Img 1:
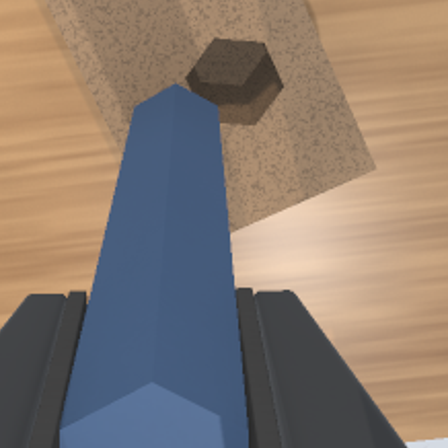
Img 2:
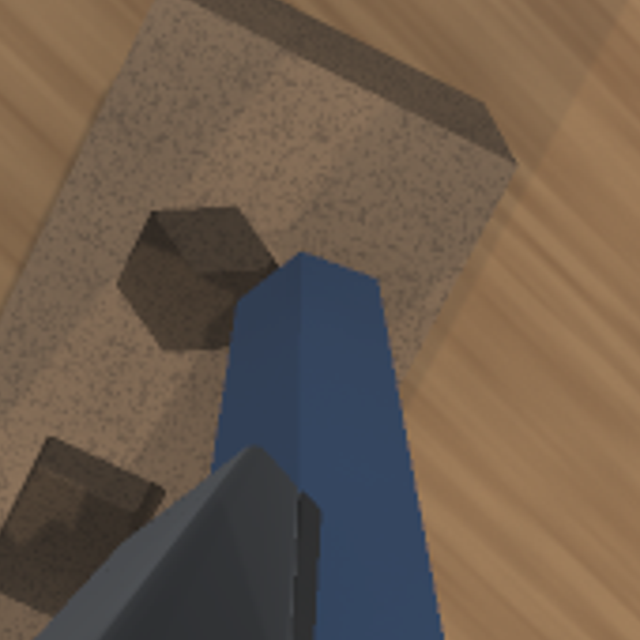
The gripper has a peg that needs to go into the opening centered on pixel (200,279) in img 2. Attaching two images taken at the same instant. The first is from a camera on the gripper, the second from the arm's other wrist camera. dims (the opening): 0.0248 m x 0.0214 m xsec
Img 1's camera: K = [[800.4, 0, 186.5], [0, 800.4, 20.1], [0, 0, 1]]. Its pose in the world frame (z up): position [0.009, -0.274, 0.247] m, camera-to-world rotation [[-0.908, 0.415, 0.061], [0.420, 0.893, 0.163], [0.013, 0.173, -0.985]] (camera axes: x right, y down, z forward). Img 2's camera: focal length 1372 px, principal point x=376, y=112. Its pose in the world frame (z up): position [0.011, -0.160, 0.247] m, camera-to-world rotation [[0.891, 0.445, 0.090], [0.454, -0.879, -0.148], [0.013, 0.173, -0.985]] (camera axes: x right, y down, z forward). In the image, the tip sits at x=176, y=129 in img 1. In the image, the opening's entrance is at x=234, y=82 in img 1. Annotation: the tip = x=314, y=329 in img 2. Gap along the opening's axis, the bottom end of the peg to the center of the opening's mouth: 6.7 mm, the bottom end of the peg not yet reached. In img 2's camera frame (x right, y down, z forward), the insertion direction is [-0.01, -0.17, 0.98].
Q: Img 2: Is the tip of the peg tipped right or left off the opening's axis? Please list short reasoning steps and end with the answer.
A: Tip at x=314, y=329
50 mm back along its center line: x=317, y=482
If it were straight, that would be at x=298, y=484
The difference has a component of 17.7 px right
At about 9.45 px/mm, that's 17.7 / 9.45 = 1.9 mm
Its tail end leans asin(1.9 / 50) = 2° that way, so its tip points left
Final answer: left

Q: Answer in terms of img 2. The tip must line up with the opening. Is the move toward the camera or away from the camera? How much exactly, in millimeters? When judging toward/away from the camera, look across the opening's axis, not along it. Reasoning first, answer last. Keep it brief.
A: Img 2: tip at x=314, y=329, opening at x=200, y=279
Img 1: tip at x=176, y=129, opening at x=234, y=82
Let g be the gap along the axis, d the offset away from img 2's camera, and s the offset to the right in img 2
s ≈ 17.5 mm
In img 2 it looks 0.9 mm out along the axis: 0.31 g + 0.94 d - 0.13 s = 0.9
In img 1 it looks 7.0 mm out along the axis: 0.26 g - 0.9 d + 0.36 s = 7.0
Solving: g = 6.7 mm, d = 1.2 mm
Final answer: toward, 1.2 mm

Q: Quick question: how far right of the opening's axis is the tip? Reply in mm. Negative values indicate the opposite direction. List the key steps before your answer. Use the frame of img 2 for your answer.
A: Tip at x=314, y=329, opening at x=200, y=279
Gap along the axis ≈ 6.7 mm
Pushed straight in, it lands at x=315, y=313
Its miss has a component of 119.9 px right
Scale that way ≈ 6.87 px/mm
Offset = 119.9 / 6.87 = 17.5 mm
Final answer: 17.5
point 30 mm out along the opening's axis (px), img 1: x=244, y=117
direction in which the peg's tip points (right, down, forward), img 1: [0.01, -0.21, 0.98]
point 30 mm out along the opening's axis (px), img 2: x=172, y=350
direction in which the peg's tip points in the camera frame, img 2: [-0.05, -0.17, 0.98]
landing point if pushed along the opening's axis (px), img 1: x=176, y=120

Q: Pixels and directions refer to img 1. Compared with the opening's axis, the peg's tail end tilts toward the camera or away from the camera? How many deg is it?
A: away, 2°

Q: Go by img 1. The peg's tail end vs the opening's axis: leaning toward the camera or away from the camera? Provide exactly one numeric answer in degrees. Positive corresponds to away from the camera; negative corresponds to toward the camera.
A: 2
